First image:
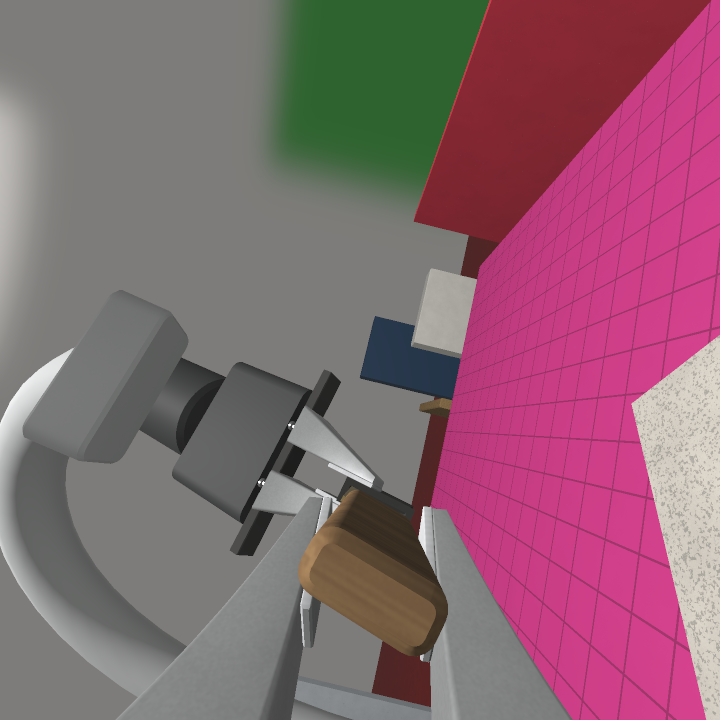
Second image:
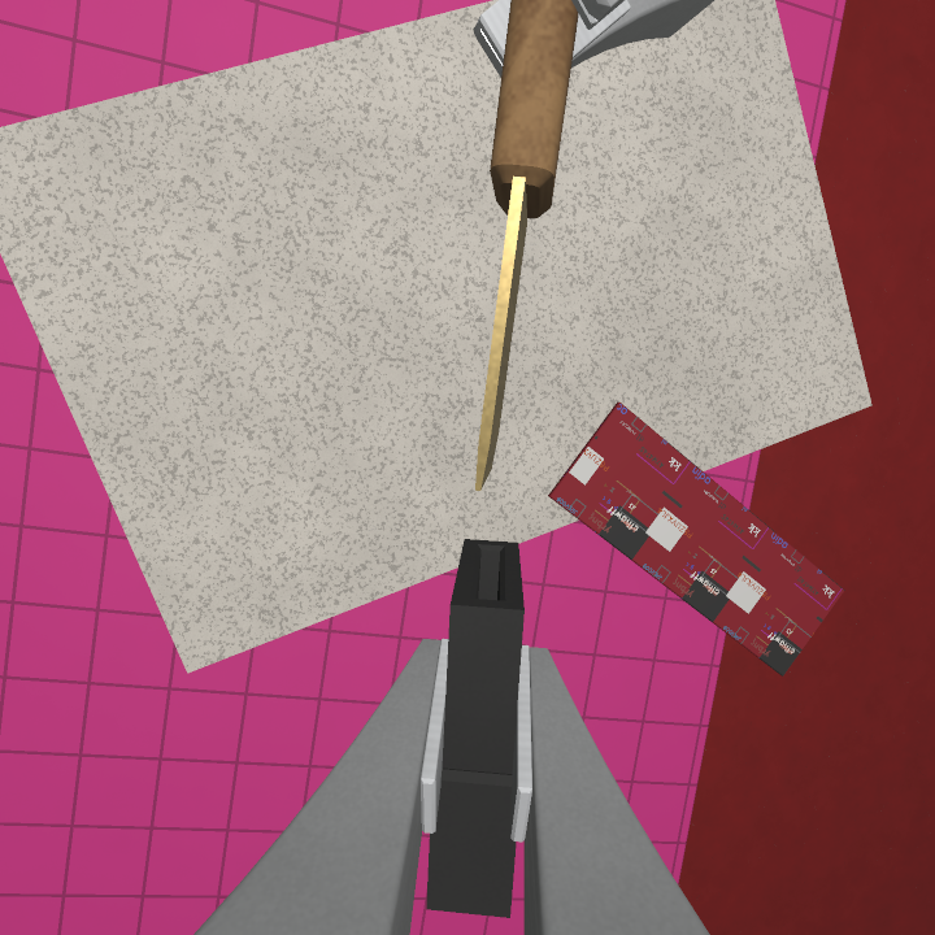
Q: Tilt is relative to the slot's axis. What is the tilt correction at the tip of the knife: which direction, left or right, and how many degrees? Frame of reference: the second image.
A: Right, 4°

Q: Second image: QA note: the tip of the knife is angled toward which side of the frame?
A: Left

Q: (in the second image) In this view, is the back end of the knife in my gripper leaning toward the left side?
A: No

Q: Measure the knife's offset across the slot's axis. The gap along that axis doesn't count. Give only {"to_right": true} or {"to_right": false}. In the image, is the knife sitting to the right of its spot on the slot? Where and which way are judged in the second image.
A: {"to_right": false}

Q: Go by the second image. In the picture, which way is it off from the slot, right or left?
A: left

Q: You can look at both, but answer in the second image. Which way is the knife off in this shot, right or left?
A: It's off to the left.
